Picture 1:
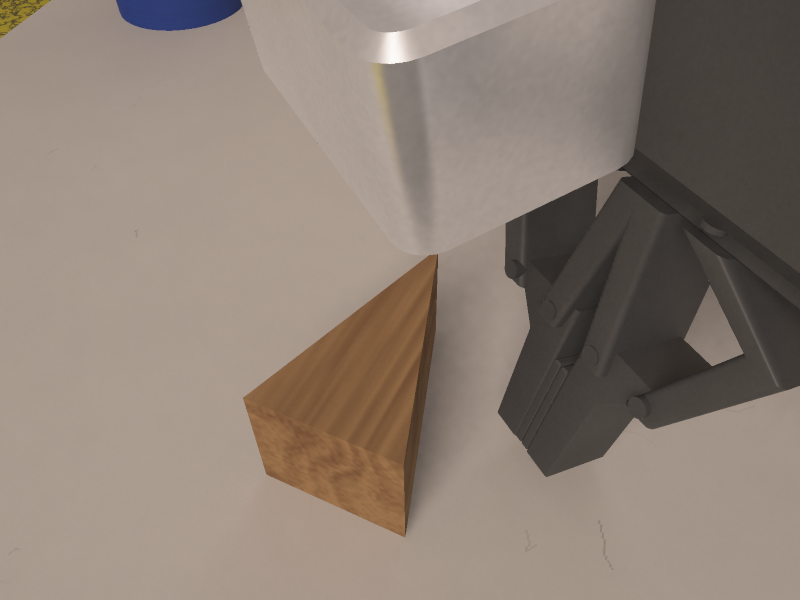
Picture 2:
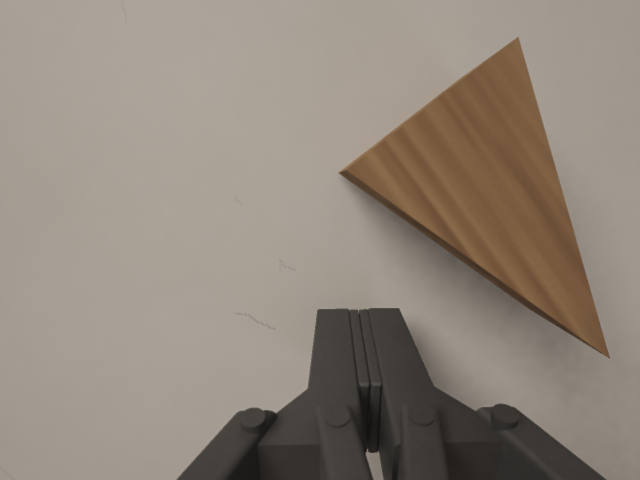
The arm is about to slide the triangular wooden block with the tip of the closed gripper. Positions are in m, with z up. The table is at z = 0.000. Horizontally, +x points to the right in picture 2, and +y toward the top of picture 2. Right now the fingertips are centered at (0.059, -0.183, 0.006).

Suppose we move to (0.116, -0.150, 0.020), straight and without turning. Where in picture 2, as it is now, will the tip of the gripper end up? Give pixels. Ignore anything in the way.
(604, 225)

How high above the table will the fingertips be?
0.020 m

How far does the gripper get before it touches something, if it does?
About 0.024 m

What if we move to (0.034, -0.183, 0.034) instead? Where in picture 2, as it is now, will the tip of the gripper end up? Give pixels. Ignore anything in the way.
(250, 388)
